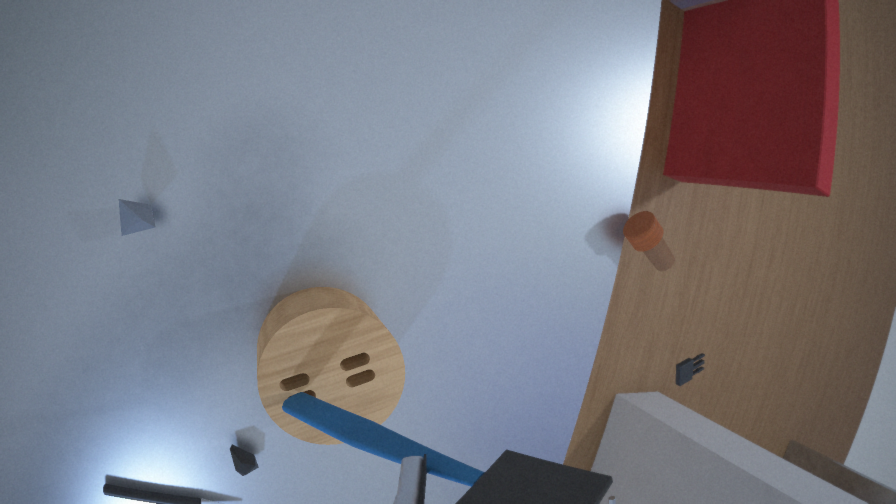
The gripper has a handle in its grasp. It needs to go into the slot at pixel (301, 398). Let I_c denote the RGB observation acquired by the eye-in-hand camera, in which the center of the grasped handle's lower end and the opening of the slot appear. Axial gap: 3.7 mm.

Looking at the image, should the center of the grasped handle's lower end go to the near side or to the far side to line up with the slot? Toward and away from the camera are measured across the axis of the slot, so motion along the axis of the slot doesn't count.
Far side
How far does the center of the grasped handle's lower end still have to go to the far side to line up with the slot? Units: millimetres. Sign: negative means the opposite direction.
+2.1
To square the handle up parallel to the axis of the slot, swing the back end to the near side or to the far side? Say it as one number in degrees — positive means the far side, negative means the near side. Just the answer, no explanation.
+7
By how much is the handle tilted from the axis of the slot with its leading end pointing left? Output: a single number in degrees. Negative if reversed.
+26
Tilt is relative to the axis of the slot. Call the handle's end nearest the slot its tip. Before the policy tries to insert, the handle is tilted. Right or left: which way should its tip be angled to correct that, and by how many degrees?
Right, 26 degrees
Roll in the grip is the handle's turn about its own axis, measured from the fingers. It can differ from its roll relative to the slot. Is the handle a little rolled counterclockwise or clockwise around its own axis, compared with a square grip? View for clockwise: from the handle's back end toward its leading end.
Counterclockwise
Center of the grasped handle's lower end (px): (290, 400)
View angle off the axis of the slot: 27°
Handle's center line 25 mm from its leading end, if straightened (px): (294, 424)
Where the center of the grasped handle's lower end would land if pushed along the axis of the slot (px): (289, 397)
